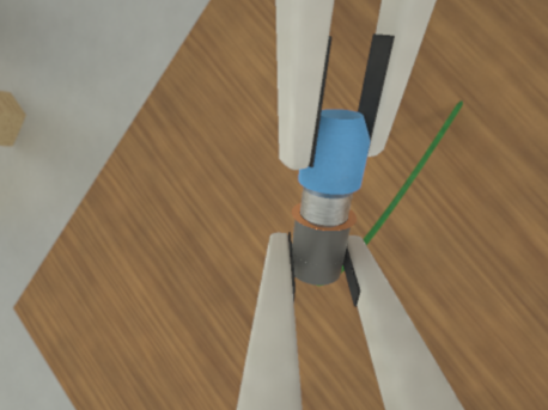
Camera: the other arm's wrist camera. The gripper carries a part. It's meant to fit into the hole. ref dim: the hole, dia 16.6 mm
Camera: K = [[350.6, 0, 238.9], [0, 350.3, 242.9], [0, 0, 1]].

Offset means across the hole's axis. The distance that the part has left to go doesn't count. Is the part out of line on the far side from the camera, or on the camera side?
On the camera side, 4 mm.
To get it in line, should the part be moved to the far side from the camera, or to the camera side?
To the far side from the camera, 4 mm.
